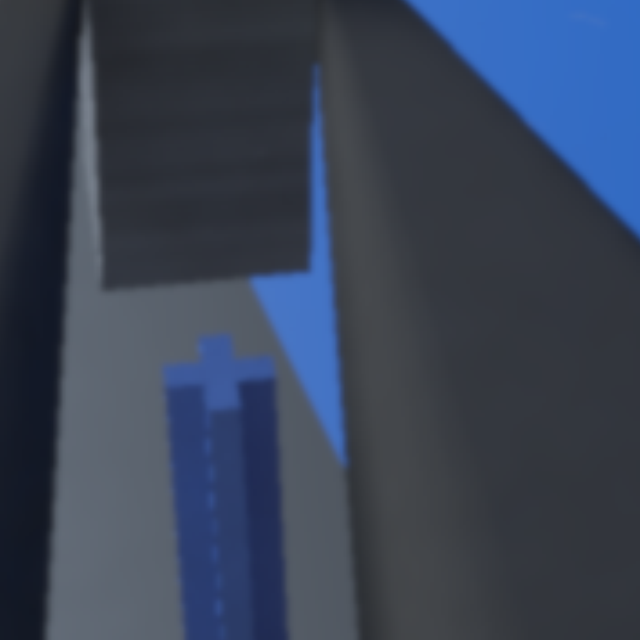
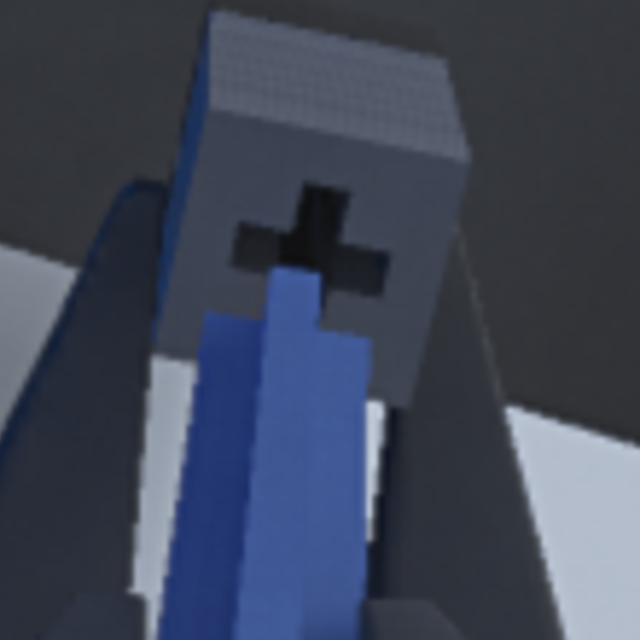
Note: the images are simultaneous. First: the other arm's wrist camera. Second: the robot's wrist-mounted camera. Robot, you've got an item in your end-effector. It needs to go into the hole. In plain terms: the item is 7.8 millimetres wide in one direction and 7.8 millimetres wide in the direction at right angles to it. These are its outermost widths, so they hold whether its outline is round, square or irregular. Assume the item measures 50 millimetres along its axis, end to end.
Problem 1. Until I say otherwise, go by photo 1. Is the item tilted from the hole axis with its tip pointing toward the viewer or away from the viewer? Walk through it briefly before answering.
Tip at (219, 371)
20 mm back along its center line: (232, 582)
If it were straight, that would be at (221, 573)
The difference has a component of 9.1 px toward the viewer
At about 10.61 px/mm, that's 9.1 / 10.61 = 0.9 mm
Its back end leans asin(0.9 / 20) = 3° that way, so its tip points away from the viewer
Answer: away
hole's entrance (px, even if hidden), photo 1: (194, 215)
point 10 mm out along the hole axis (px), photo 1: (196, 329)
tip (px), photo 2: (283, 347)
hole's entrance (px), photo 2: (309, 260)
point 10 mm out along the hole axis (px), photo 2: (314, 320)
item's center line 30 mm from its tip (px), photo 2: (259, 619)
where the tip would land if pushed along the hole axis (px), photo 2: (279, 263)
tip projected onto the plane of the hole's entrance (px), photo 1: (217, 218)
